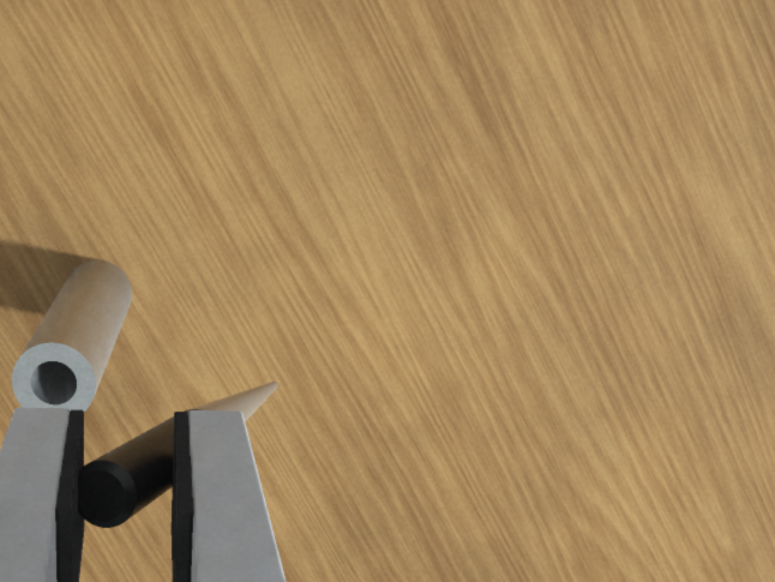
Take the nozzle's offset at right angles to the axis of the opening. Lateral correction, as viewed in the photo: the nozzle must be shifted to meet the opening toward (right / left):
Left
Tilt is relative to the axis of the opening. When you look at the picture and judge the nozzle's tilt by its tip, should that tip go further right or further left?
The tip should go further left.
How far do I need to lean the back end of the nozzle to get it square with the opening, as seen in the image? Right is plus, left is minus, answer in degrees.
15°
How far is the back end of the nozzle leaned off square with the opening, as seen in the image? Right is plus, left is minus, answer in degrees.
-15°
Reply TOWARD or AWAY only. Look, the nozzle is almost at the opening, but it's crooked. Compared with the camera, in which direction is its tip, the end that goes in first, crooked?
AWAY
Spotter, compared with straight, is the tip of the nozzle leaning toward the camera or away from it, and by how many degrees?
Away from the camera, 8°
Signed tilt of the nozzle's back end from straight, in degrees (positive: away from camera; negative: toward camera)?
-8°
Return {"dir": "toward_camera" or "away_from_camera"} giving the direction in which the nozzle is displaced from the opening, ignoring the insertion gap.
{"dir": "toward_camera"}
